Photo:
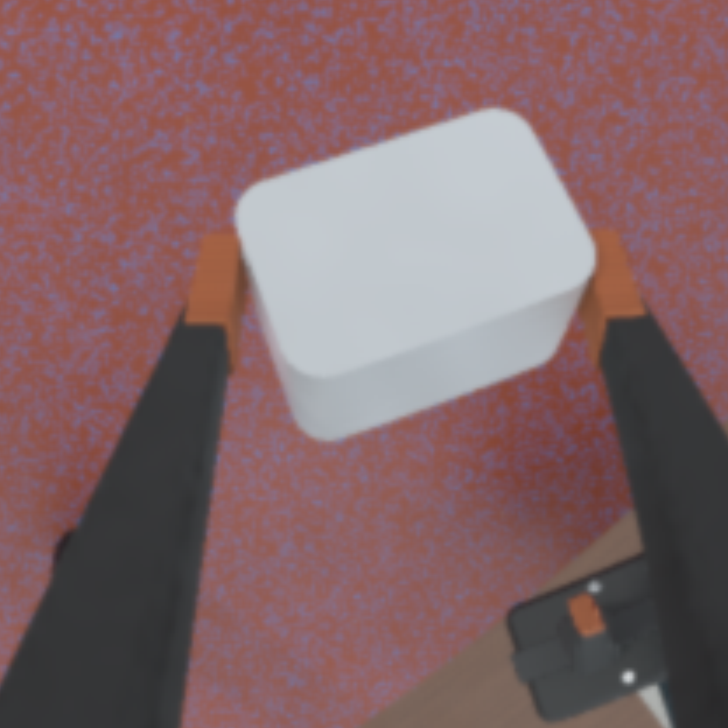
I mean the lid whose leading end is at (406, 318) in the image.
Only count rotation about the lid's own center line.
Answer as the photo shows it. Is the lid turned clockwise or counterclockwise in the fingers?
counterclockwise

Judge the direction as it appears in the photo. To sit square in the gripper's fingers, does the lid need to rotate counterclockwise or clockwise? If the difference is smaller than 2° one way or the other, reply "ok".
clockwise

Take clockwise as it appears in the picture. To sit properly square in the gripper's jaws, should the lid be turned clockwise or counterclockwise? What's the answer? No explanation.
clockwise
